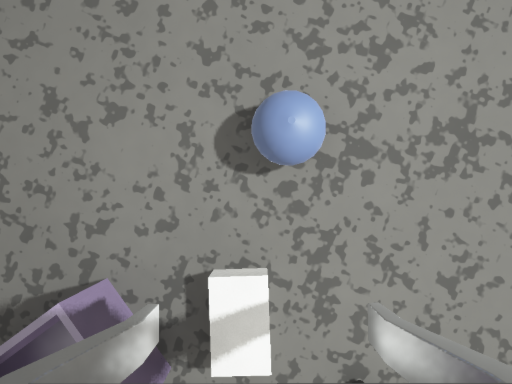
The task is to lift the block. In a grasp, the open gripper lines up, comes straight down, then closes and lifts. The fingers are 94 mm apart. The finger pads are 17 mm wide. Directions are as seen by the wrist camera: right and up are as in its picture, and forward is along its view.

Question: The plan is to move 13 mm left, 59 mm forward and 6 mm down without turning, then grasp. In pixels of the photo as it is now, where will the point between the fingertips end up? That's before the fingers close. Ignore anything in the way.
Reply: (239, 295)

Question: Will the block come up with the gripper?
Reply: Yes

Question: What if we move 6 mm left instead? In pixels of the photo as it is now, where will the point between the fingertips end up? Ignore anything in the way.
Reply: (250, 322)

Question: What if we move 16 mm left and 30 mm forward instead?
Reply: (231, 301)

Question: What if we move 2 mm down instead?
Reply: (262, 326)

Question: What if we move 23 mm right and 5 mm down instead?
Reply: (314, 333)

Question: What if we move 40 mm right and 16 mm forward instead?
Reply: (343, 310)

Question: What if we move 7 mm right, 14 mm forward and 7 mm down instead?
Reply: (277, 326)
